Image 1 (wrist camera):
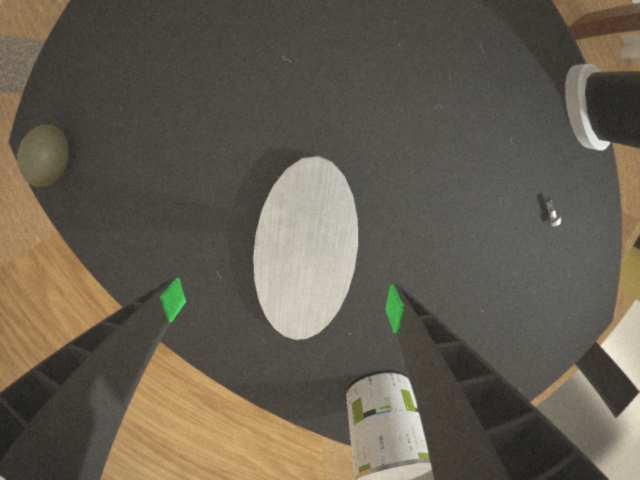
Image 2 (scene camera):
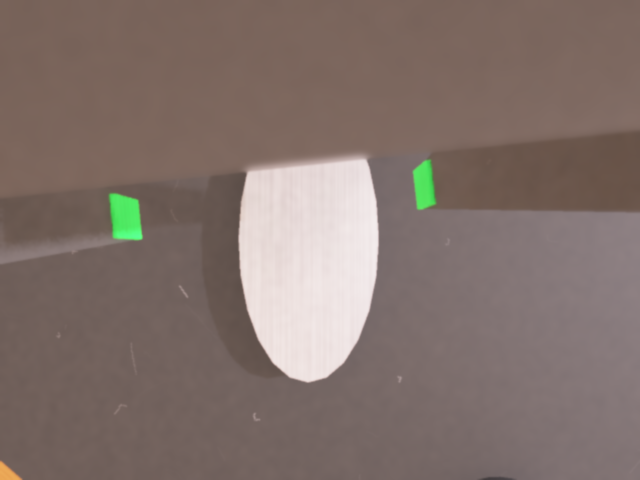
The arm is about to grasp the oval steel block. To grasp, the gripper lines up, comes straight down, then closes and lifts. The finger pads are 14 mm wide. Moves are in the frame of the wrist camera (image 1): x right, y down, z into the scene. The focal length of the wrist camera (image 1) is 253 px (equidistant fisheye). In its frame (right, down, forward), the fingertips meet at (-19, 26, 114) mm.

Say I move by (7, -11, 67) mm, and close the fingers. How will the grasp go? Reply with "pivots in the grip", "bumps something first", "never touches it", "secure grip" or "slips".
secure grip
